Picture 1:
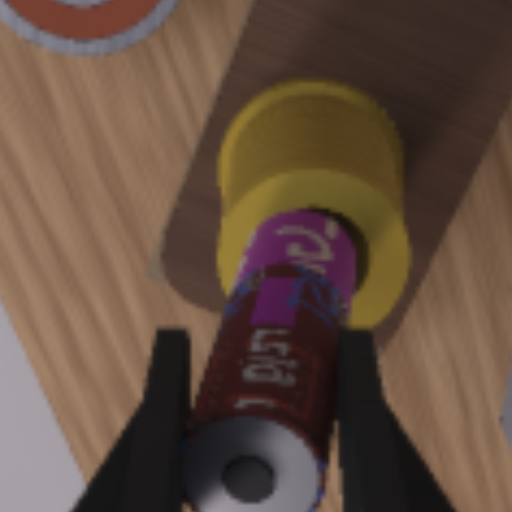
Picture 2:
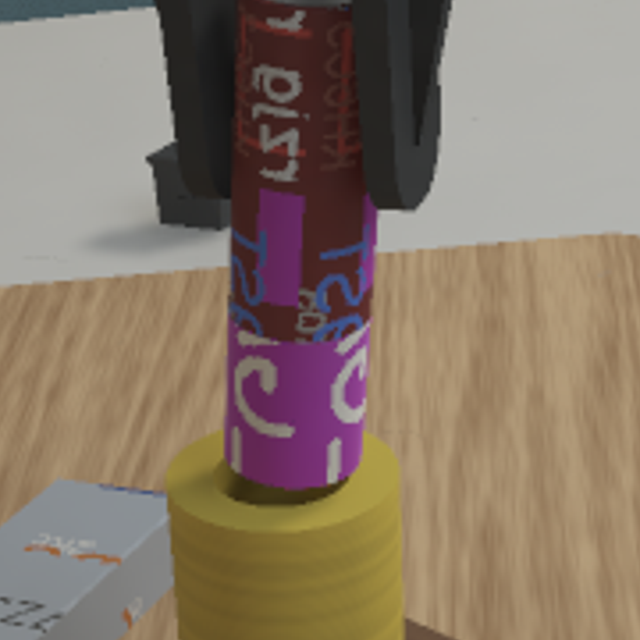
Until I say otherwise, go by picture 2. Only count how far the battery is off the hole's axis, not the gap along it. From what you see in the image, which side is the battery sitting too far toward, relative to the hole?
The right

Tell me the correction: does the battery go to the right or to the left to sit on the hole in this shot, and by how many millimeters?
To the left, 1.6 millimeters

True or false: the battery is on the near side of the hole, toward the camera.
True

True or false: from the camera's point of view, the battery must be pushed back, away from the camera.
True

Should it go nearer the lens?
No

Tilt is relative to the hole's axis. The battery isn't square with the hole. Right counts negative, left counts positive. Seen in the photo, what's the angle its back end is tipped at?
-5°

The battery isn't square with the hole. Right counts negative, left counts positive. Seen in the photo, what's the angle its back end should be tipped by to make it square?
5°

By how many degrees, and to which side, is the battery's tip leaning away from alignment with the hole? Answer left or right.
5 degrees, left

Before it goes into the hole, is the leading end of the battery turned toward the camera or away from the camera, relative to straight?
away

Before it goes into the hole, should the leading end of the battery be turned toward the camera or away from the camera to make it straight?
toward

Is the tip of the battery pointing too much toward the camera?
No
